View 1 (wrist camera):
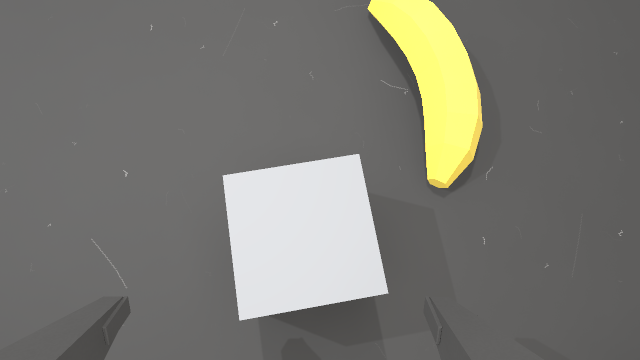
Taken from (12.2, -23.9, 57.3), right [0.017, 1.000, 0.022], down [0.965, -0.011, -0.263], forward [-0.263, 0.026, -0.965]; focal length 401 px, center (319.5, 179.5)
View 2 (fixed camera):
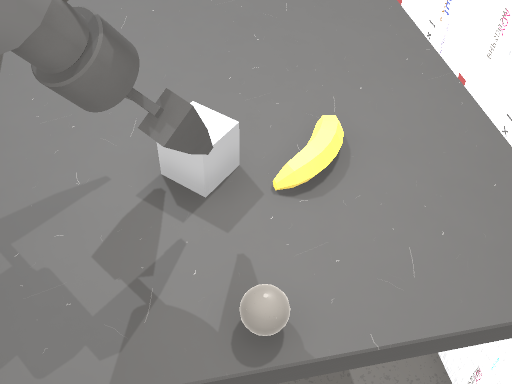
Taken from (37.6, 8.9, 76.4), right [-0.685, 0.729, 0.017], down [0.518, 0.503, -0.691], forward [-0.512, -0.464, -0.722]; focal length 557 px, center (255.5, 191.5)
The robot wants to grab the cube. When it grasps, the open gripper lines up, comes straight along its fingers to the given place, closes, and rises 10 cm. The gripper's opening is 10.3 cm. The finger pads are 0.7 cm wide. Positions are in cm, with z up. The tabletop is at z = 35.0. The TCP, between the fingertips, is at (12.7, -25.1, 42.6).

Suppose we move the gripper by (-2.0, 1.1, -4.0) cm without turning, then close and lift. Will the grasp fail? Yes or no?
No

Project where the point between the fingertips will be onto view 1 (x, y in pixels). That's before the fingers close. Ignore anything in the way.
(309, 255)

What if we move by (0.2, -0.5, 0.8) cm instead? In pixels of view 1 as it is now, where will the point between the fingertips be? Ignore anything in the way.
(261, 312)

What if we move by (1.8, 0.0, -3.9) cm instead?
(284, 343)
